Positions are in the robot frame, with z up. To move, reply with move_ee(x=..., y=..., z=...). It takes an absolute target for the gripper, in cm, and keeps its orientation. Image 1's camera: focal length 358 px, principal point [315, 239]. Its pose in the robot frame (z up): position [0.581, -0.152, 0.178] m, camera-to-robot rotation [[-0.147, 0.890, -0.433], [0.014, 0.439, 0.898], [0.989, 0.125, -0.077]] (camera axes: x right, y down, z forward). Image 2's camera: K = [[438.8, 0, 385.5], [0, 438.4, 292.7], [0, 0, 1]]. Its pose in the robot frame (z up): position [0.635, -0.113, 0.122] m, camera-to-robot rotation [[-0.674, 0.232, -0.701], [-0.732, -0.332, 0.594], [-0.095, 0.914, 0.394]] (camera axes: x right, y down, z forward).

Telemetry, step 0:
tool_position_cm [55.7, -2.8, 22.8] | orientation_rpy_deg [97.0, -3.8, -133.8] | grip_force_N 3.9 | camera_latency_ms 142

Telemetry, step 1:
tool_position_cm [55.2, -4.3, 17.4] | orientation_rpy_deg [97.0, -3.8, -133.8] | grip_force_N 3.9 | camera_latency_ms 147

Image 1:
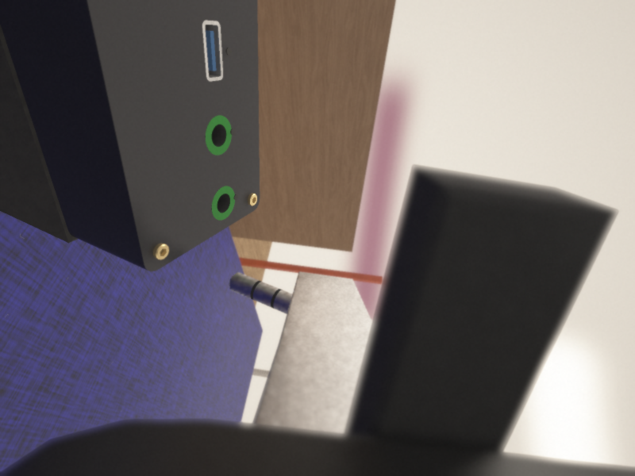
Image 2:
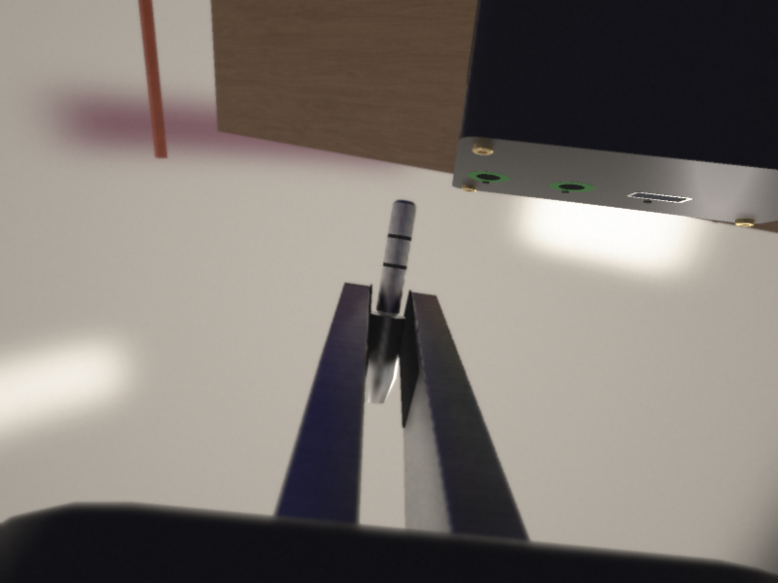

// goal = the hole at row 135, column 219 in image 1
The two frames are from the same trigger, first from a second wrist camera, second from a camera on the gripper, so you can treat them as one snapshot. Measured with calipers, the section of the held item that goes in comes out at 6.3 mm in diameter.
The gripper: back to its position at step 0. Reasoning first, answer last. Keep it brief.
Now at [55.2, -4.3, 17.4]
Move by [0.5, 1.5, 5.4]
x: 55.2 + 0.5 = 55.7
y: -4.3 + 1.5 = -2.8
z: 17.4 + 5.4 = 22.8
=> move_ee(x=55.7, y=-2.8, z=22.8)
